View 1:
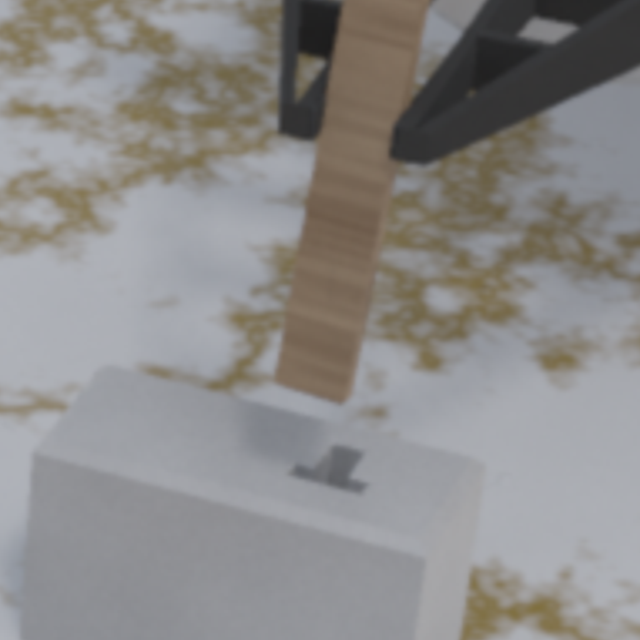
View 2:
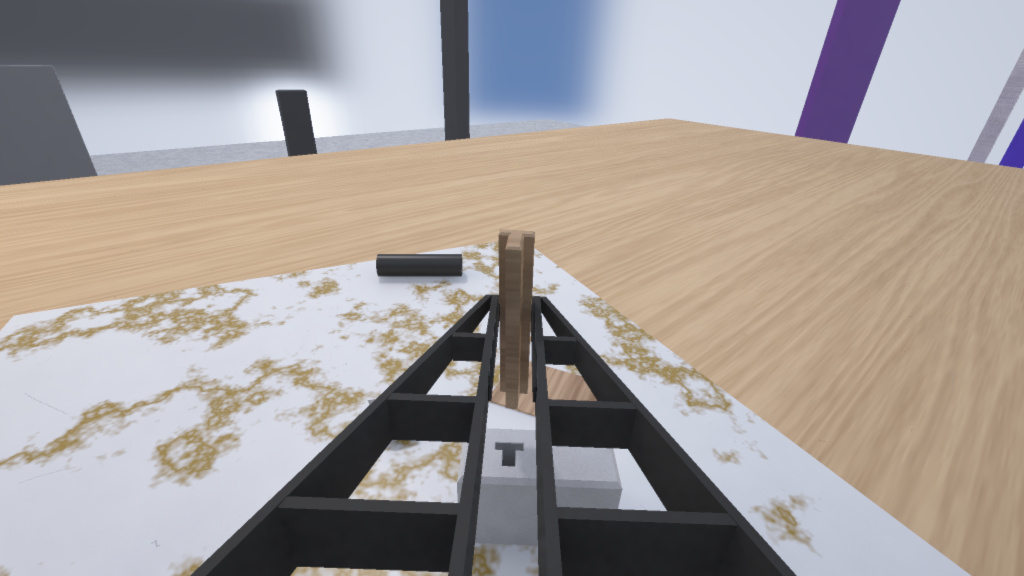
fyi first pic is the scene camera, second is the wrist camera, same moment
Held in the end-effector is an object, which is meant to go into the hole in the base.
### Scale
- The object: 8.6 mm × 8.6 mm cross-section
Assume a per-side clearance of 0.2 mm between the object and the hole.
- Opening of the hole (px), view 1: (336, 464)
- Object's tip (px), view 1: (322, 384)
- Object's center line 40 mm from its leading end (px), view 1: (386, 54)
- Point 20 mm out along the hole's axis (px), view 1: (354, 320)
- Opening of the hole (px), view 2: (509, 453)
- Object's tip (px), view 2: (513, 398)
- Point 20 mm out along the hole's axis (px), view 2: (511, 405)
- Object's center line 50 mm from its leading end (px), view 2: (515, 264)
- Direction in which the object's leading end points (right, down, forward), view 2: [-0.02, 0.80, 0.60]
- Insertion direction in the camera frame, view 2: [-0.04, 0.88, 0.47]
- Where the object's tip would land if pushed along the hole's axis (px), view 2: (511, 434)
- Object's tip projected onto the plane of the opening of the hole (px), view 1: (309, 496)
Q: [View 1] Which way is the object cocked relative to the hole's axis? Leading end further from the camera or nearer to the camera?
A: Nearer
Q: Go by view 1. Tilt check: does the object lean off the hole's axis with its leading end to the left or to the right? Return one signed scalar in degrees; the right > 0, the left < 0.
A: -4
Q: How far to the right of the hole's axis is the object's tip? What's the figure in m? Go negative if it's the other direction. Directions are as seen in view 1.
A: -0.0027
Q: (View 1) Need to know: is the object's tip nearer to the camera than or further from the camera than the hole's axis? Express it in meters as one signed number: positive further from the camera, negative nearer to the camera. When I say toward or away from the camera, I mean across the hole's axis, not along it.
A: -0.0073
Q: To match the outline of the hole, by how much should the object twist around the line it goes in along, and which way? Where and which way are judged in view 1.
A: Anticlockwise, 5°.
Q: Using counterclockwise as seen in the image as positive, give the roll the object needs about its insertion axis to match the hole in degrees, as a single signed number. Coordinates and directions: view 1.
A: 5
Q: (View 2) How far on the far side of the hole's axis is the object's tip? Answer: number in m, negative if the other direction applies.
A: 0.0078
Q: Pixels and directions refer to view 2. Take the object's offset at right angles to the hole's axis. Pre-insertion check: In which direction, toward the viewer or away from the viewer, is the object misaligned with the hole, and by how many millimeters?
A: Away from the viewer, 7.8 mm
